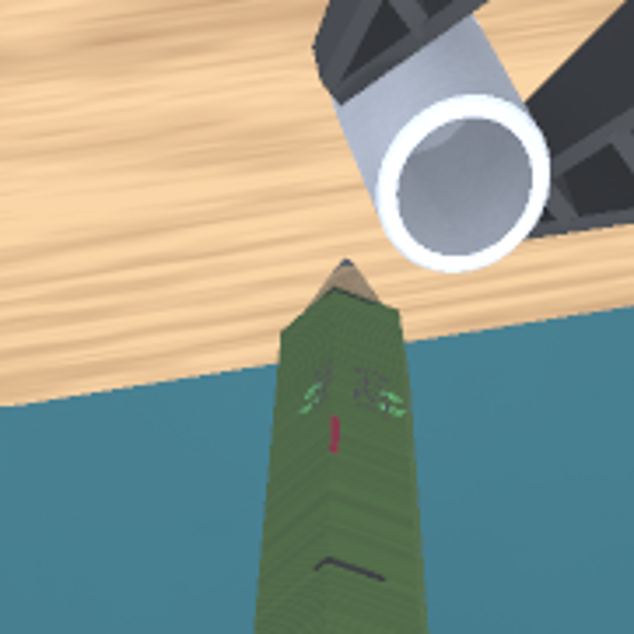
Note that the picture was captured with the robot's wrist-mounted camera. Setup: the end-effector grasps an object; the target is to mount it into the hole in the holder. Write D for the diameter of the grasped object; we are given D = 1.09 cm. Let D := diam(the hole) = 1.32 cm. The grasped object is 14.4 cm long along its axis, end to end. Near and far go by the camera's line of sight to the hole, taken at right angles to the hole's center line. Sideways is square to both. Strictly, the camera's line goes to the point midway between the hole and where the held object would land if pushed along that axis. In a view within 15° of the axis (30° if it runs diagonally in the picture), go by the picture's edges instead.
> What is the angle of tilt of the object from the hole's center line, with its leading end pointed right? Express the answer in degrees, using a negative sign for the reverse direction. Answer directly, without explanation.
4.7

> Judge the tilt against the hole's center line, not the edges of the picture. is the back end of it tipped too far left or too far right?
left

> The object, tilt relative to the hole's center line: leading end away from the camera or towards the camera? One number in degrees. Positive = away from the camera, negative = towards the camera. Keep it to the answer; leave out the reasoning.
14.7

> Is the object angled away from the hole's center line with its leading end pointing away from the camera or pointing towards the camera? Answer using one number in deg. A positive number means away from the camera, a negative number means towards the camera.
14.7

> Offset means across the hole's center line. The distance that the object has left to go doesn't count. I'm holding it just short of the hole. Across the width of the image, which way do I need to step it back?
To the right.

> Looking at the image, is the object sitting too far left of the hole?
Yes
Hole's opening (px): (464, 188)
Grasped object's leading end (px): (346, 264)
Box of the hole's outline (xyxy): [396, 117, 532, 255]
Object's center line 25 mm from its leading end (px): (345, 352)
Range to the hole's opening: 20.3 cm
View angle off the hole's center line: 28.0°
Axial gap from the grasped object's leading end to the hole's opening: 12.3 mm
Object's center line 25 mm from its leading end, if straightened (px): (401, 409)
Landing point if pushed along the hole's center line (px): (322, 202)
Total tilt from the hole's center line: 15.4°
